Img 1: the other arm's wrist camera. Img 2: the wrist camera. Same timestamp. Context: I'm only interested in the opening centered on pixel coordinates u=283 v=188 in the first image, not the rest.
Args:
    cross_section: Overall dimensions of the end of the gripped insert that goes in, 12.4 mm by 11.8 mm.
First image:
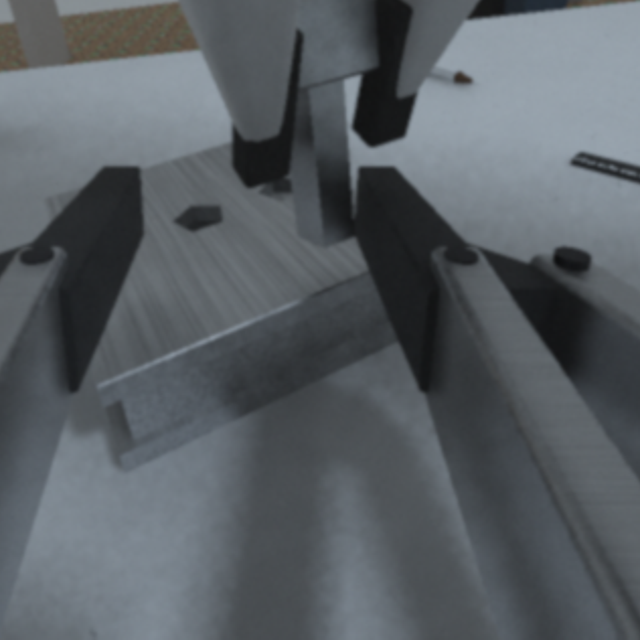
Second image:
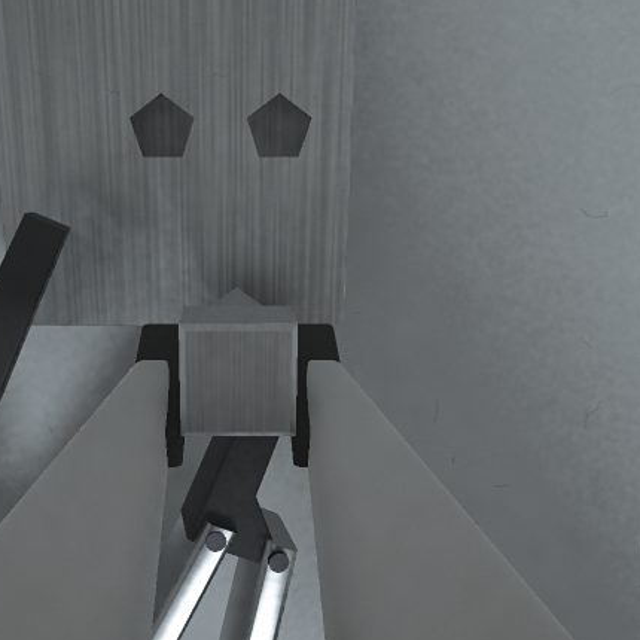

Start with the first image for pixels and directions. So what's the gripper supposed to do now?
Swing the gripped insert's back end 2° to the near side, pivoting on its tip. Shift the gripped insert 9.7 mm left and 40.5 mm to the far side. Then push it straight in.
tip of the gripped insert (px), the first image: (326, 233)
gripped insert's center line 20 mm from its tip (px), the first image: (319, 149)
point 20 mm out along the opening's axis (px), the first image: (275, 125)
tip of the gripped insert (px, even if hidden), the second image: (236, 315)
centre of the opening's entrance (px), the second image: (279, 128)
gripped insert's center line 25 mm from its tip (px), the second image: (237, 341)
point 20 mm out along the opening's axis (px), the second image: (284, 127)
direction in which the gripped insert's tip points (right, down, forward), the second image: [-0.01, -0.22, 0.97]
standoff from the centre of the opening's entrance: 10.1 mm
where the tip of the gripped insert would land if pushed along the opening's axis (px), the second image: (236, 305)
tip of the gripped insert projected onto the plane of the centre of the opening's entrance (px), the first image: (330, 270)
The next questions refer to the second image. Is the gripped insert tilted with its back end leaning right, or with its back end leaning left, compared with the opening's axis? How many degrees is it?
1° right
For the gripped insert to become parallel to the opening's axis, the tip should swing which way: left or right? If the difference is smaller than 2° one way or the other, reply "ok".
ok
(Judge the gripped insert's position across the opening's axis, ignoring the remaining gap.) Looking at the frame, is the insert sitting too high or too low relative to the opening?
Too low
